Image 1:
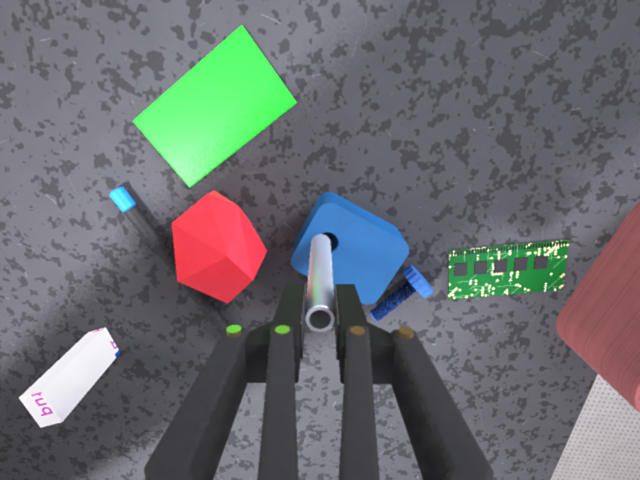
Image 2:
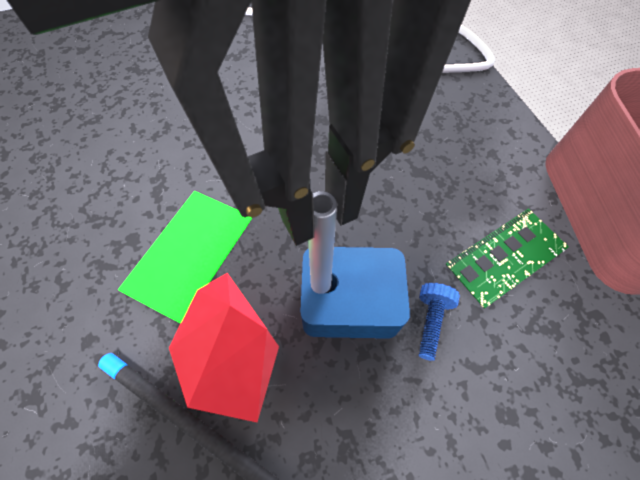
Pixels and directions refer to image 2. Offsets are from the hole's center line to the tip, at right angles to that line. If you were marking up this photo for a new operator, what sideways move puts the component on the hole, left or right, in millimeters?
Right, 3.6 mm
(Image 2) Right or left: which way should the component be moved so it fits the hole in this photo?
right
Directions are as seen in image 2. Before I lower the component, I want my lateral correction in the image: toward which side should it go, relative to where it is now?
The right.
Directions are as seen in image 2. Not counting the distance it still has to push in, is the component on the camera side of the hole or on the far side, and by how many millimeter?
On the camera side, 1.8 mm.
